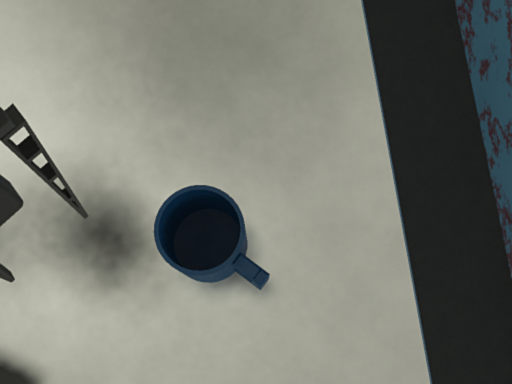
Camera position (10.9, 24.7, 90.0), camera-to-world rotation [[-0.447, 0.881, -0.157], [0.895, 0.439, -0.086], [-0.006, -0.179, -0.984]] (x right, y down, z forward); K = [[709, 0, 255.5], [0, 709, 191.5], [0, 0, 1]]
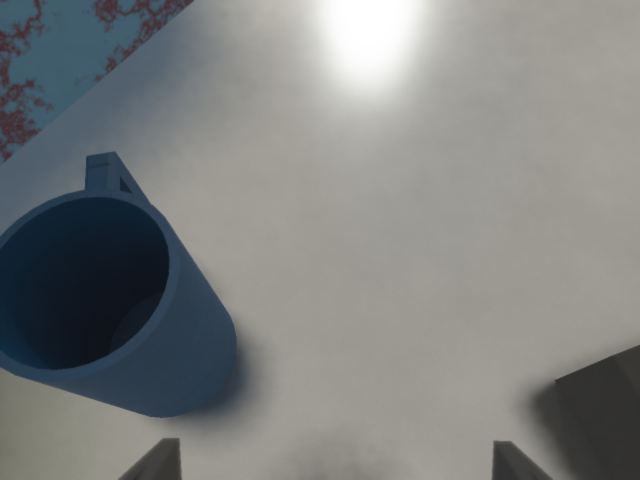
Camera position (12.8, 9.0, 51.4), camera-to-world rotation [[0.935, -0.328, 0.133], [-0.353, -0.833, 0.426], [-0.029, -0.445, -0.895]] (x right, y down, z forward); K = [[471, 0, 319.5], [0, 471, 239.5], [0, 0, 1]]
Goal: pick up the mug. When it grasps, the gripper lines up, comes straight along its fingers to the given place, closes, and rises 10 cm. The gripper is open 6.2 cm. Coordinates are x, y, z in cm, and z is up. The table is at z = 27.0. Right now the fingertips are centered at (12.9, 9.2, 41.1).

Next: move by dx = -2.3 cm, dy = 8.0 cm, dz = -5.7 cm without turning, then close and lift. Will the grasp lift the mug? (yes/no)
yes

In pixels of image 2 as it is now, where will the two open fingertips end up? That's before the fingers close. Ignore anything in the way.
(118, 268) and (282, 268)
